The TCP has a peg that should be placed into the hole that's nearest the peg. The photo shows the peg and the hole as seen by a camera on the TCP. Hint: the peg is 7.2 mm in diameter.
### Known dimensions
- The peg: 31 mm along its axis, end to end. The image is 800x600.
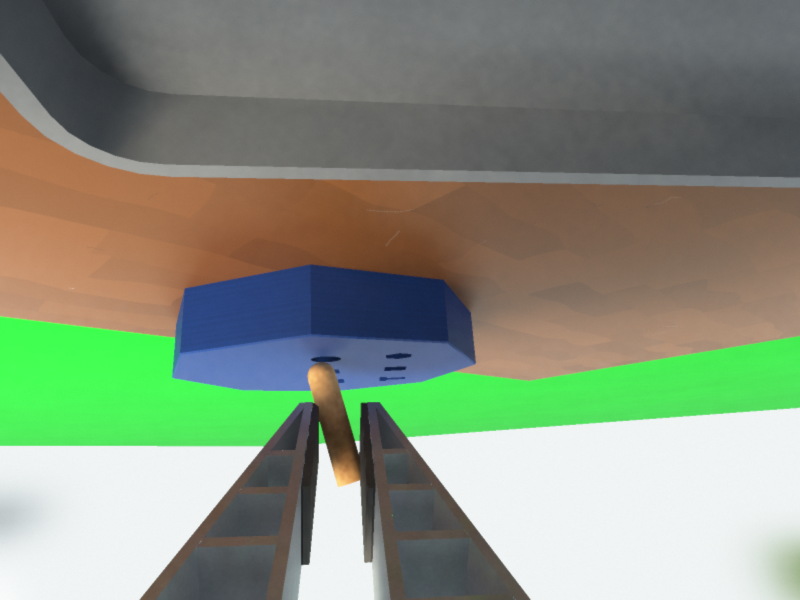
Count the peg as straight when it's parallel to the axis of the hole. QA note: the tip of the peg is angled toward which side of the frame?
Left

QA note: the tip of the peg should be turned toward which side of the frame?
Right

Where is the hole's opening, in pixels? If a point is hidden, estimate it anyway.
(325, 359)

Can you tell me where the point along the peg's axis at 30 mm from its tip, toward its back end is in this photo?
(350, 477)

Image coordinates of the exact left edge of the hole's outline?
(310, 359)

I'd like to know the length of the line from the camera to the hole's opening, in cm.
13.8 cm

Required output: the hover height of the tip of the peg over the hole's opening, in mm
1.2 mm

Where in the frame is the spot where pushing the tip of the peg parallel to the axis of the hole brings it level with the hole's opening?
(317, 358)
